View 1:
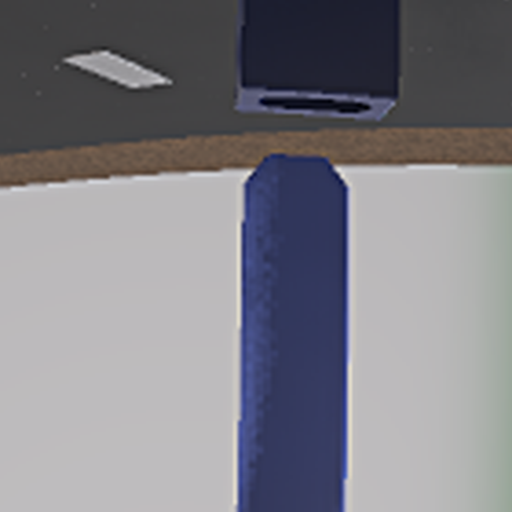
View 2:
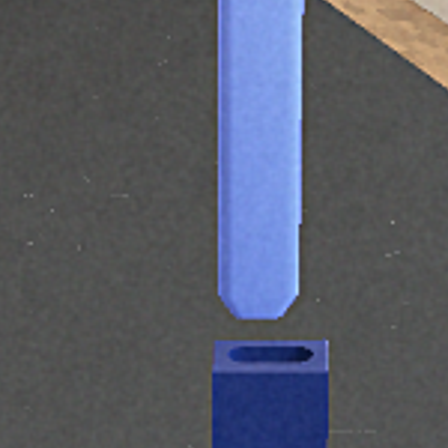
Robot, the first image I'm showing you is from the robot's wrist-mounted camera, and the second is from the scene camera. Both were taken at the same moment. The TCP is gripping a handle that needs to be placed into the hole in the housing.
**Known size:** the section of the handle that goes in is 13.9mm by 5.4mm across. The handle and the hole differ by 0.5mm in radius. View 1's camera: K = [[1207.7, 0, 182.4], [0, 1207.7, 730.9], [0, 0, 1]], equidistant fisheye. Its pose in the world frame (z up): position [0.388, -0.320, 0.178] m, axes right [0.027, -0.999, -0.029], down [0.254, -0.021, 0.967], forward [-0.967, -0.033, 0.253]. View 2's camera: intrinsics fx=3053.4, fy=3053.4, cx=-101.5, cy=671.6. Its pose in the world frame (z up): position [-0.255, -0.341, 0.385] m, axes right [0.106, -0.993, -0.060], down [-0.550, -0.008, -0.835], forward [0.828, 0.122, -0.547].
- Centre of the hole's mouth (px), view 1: (314, 104)
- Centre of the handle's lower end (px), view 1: (296, 159)
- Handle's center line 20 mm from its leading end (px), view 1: (295, 302)
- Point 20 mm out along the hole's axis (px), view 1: (310, 248)
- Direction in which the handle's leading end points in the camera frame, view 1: [0.02, -0.99, -0.12]
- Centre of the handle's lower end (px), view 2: (257, 315)
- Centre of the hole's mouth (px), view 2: (270, 354)
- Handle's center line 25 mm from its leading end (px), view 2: (259, 176)
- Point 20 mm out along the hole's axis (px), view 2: (271, 251)
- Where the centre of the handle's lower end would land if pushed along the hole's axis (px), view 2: (257, 354)
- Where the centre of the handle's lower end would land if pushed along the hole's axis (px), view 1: (297, 103)
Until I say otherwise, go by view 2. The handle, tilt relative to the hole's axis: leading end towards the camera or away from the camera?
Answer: Towards
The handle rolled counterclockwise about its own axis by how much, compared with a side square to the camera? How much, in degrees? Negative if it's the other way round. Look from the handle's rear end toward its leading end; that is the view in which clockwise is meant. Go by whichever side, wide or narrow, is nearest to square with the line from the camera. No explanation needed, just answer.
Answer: 2
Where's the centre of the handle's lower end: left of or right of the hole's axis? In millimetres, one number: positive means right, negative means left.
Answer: -2
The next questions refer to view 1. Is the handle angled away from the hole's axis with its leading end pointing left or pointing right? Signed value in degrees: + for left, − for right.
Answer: 1
